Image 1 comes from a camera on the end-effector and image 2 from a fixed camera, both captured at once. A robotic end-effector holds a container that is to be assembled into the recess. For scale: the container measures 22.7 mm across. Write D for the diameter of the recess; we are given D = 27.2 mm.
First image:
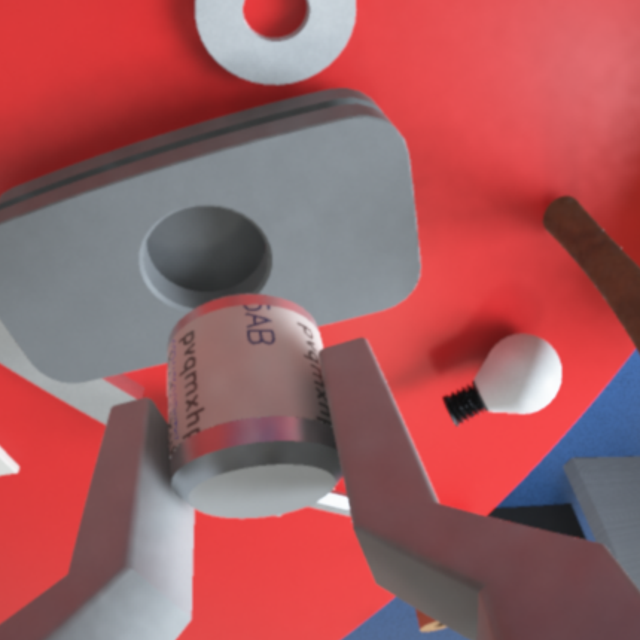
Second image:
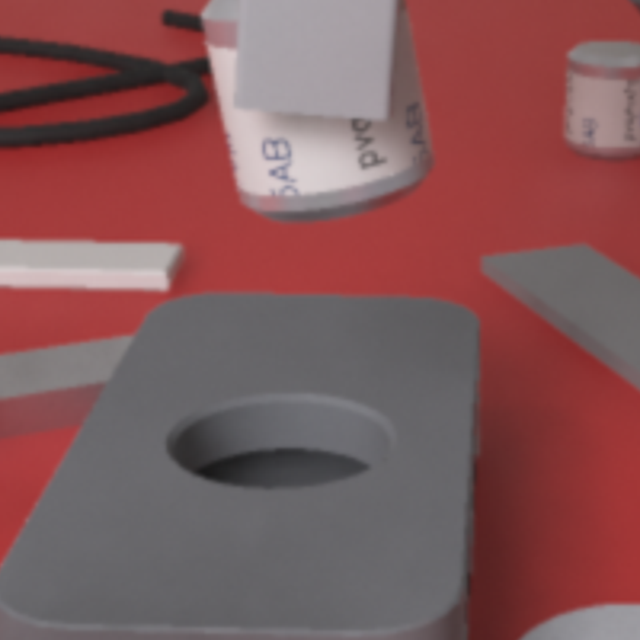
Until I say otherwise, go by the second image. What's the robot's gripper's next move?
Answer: Tilt the container's back end 10.5° right, pivoting on its leading end. Shift the container 7 mm left and 10 mm to the far side. Then slide it straight in.
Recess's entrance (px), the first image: (205, 263)
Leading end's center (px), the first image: (242, 334)
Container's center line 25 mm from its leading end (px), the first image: (261, 490)
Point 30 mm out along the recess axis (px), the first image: (203, 363)
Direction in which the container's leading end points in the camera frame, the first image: [-0.13, -0.76, 0.63]
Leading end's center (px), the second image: (341, 195)
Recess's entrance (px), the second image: (282, 438)
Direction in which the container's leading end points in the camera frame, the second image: [0.16, 0.95, 0.26]
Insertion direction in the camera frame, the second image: [-0.02, 0.96, 0.26]
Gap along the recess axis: 35 mm
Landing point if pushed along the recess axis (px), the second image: (341, 471)
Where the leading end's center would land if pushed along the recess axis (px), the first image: (235, 219)
